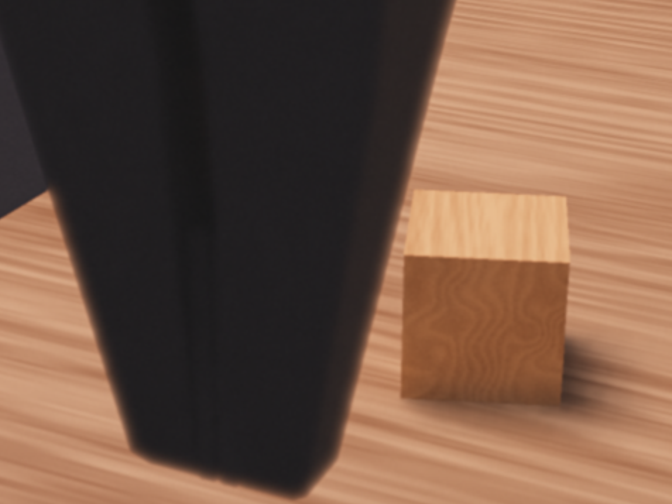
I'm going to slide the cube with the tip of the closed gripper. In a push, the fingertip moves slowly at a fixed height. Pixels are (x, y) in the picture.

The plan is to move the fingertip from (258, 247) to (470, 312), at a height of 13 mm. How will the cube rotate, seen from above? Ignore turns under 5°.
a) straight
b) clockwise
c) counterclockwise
b
